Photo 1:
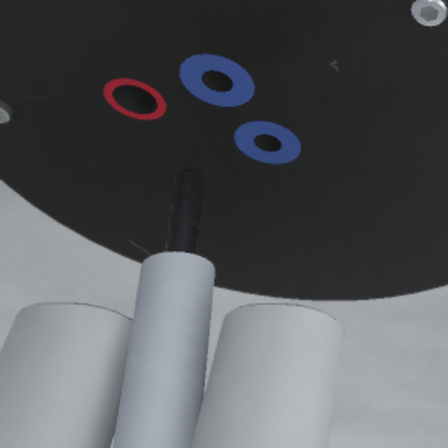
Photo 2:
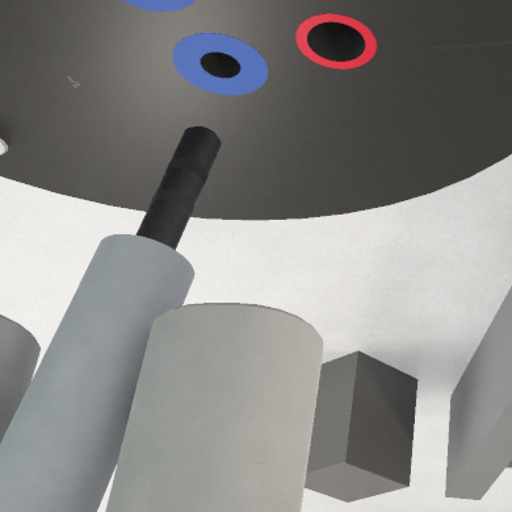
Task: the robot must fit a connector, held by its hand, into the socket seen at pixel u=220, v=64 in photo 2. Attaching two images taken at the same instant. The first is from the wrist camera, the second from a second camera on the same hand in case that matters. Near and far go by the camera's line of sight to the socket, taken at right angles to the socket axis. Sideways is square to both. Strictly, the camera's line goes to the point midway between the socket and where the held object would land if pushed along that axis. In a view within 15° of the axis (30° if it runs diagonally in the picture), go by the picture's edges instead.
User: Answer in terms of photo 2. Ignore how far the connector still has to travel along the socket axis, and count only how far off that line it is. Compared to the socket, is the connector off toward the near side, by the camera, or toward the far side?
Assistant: Toward the near side, 4.8 mm.

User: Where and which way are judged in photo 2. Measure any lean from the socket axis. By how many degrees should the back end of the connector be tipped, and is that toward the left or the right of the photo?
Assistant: 8°, toward the right.

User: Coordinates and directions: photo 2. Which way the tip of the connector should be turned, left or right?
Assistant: It should be turned to the left.
